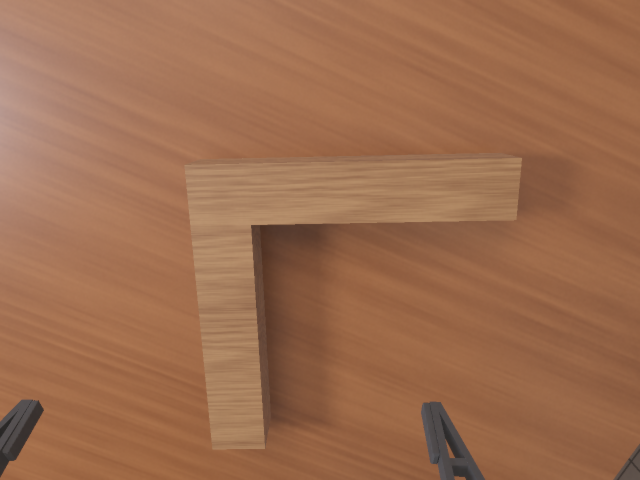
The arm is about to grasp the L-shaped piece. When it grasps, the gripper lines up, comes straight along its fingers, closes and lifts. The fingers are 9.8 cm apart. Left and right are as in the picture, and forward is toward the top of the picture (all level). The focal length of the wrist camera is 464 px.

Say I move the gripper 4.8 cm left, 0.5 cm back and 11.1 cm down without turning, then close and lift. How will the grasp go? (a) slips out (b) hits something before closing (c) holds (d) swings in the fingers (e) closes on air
c

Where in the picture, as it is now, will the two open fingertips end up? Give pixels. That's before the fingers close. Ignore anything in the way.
[79, 275] and [277, 276]

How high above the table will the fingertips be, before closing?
0.9 cm

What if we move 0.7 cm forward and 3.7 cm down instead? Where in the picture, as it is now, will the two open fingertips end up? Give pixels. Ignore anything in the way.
[105, 318] and [400, 319]

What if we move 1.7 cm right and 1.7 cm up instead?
[72, 451] and [514, 454]

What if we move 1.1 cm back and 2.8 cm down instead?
[98, 382] and [402, 384]

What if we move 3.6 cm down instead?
[106, 338] and [400, 340]

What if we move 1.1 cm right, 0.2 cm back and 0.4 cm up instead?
[79, 419] and [470, 421]

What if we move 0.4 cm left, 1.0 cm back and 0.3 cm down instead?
[38, 429] and [401, 432]

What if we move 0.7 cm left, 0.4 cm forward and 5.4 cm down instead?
[109, 307] and [375, 308]
